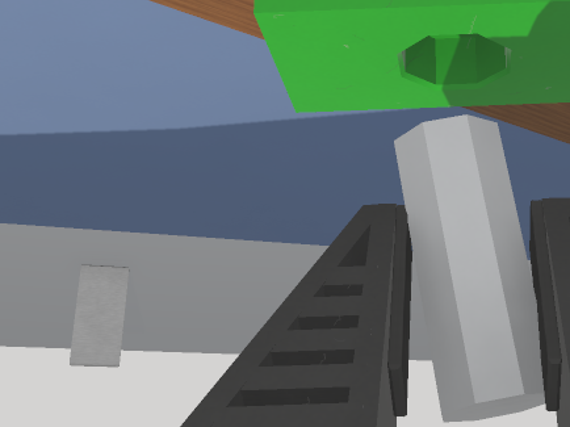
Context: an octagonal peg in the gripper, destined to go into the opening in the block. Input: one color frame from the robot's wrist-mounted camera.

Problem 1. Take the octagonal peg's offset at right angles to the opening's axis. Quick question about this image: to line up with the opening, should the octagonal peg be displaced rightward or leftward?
It should be displaced rightward.
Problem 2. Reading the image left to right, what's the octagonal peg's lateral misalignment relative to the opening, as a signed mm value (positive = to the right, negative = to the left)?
-1.6 mm
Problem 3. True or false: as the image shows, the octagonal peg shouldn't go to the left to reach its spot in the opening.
True
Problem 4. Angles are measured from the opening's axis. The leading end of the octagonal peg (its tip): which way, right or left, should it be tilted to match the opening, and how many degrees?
Right, 9°
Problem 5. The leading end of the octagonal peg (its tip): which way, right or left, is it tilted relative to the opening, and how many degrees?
Left, 9°
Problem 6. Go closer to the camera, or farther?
Farther.
